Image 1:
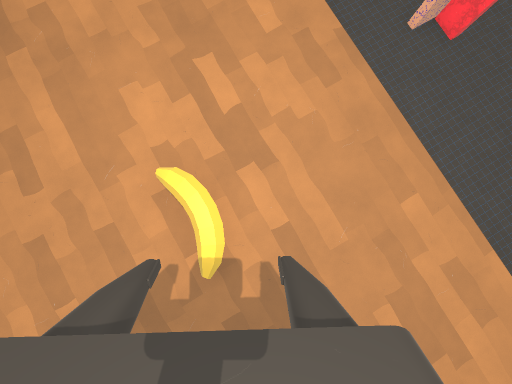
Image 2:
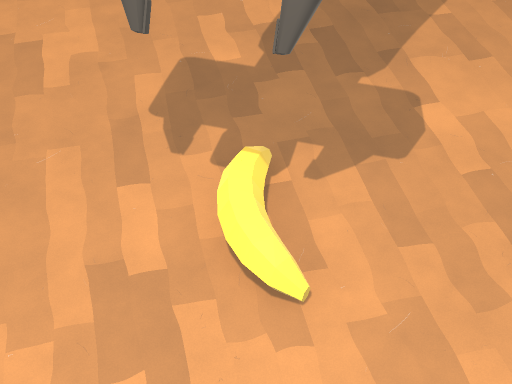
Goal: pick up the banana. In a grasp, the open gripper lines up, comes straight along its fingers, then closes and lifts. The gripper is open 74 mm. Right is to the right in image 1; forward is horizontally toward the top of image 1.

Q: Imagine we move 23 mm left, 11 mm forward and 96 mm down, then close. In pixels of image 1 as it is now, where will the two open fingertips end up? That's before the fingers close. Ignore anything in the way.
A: (172, 236) and (245, 234)

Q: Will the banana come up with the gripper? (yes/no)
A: yes

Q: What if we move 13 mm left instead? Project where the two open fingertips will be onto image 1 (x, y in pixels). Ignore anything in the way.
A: (139, 263) and (257, 260)

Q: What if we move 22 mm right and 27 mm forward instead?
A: (196, 219) and (311, 217)

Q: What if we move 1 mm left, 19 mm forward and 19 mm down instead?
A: (170, 232) and (274, 229)

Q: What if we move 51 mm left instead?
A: (78, 263) and (197, 260)

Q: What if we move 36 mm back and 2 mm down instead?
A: (159, 322) and (278, 318)

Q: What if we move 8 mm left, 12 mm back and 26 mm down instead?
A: (161, 273) and (263, 271)

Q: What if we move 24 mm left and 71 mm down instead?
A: (162, 250) and (243, 248)
